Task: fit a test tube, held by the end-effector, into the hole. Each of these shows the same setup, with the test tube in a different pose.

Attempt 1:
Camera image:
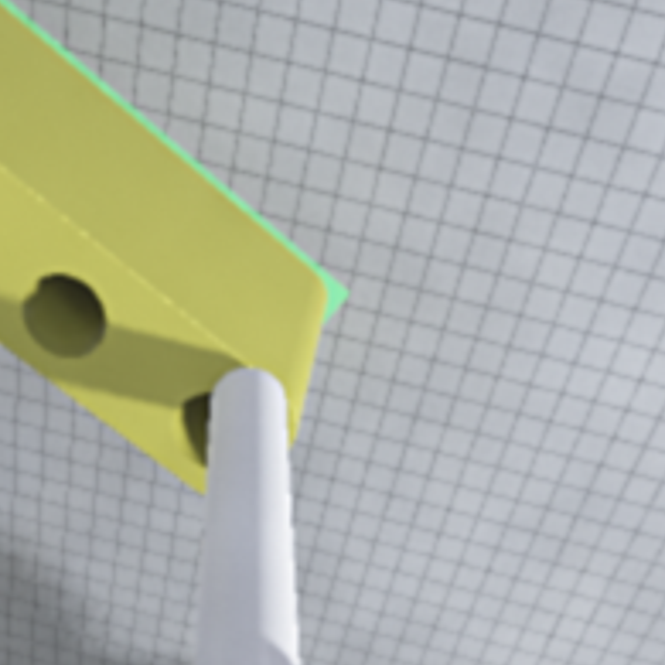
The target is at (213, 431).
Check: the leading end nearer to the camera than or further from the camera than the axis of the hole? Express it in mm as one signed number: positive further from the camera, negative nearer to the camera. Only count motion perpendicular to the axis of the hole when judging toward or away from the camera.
-10

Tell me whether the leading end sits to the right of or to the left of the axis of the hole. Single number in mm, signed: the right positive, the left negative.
+4
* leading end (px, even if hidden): (248, 400)
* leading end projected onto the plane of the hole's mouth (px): (250, 393)

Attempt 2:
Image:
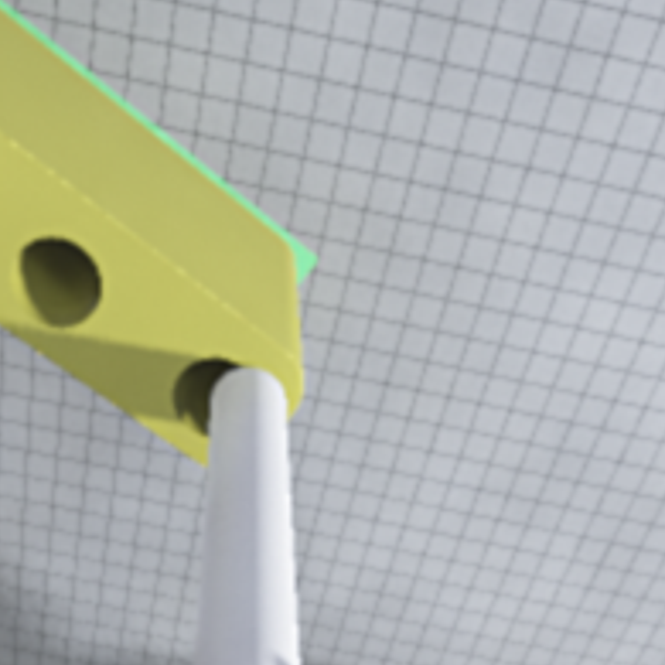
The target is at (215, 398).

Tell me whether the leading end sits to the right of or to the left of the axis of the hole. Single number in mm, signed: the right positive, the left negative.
+6
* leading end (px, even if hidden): (248, 400)
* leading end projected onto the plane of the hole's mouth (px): (248, 399)

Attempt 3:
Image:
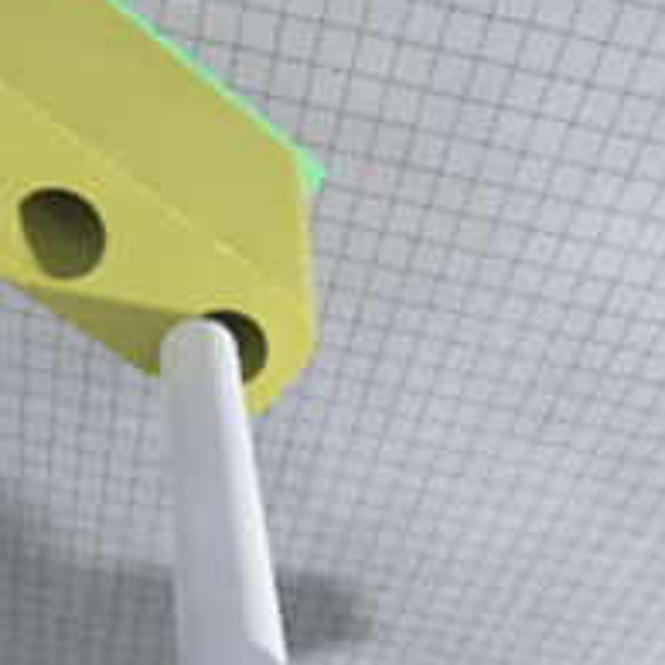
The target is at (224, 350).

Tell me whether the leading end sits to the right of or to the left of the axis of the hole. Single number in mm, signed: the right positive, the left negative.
-5
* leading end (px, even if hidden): (197, 351)
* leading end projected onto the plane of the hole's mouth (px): (197, 349)

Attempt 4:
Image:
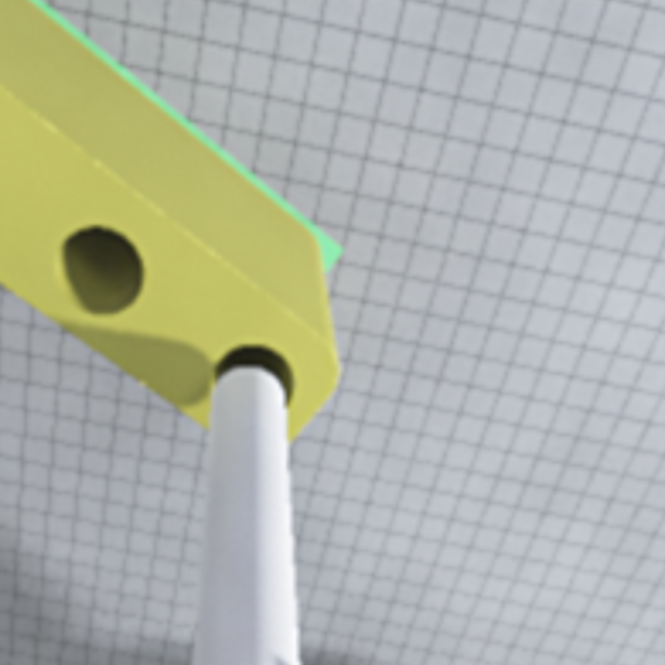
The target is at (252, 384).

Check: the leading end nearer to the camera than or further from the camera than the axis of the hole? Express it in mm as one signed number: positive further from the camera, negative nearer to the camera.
0

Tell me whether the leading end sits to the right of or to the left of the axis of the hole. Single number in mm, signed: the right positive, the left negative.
-1
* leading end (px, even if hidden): (247, 400)
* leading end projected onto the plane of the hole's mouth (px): (247, 386)

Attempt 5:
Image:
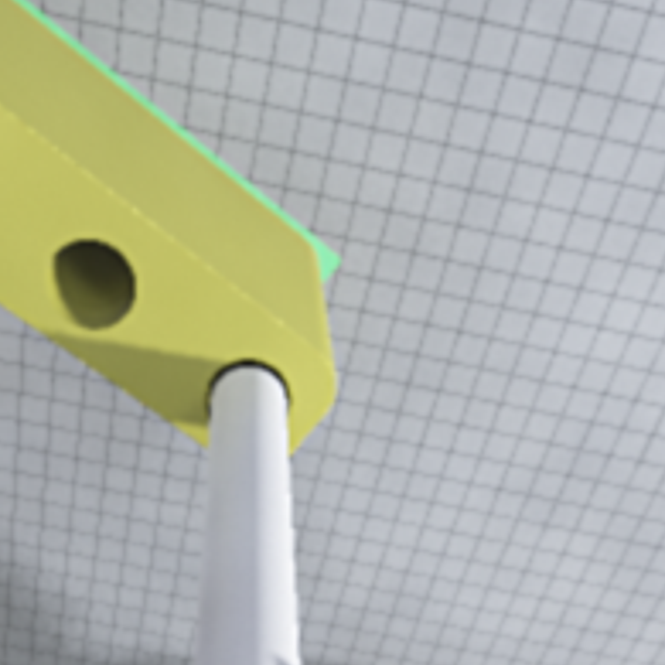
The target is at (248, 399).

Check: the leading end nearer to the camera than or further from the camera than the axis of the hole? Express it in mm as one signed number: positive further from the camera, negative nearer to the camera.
0

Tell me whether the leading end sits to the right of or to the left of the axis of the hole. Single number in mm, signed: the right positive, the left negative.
0
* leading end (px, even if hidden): (248, 400)
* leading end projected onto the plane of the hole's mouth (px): (248, 399)

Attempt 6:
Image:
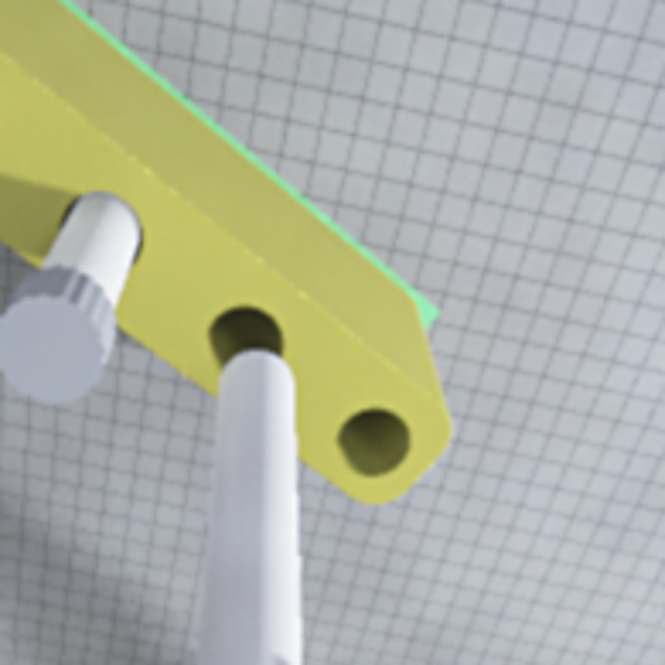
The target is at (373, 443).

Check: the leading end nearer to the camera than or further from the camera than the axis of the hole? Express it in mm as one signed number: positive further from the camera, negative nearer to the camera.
-26

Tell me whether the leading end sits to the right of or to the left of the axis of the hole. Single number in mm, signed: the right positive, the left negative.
-23
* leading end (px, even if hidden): (256, 383)
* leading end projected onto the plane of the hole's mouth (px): (258, 337)

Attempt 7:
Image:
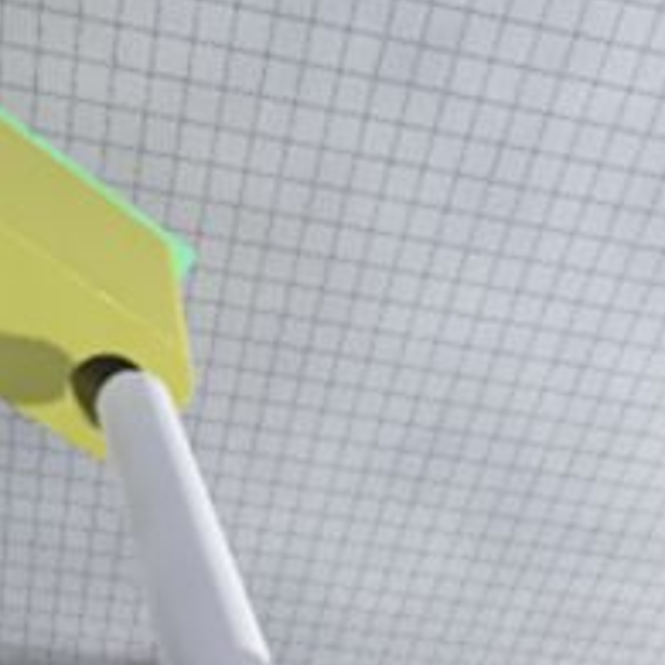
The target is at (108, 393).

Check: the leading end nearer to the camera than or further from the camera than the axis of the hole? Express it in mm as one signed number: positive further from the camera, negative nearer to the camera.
-2

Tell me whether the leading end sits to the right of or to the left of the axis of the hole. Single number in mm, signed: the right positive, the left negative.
+5
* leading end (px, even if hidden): (132, 403)
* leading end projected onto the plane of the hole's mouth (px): (131, 384)
